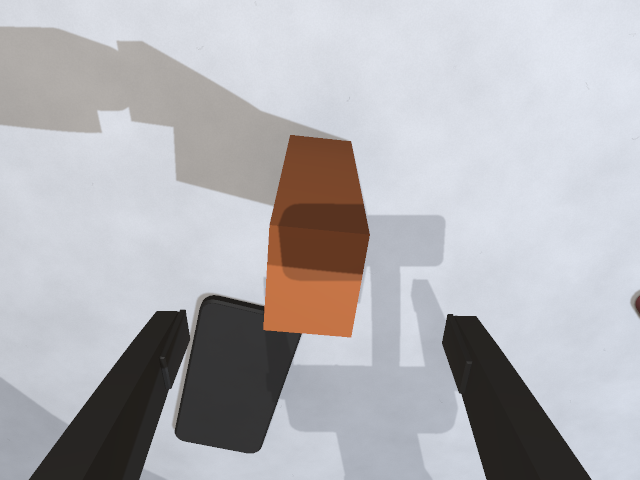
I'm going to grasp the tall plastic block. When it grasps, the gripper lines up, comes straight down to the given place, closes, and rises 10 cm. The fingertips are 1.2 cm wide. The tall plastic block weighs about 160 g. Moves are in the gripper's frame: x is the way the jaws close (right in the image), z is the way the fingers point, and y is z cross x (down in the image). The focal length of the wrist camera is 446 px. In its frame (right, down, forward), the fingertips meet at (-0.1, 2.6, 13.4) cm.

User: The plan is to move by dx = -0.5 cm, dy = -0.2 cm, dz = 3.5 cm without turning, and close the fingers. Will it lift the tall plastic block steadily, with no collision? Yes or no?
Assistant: Yes
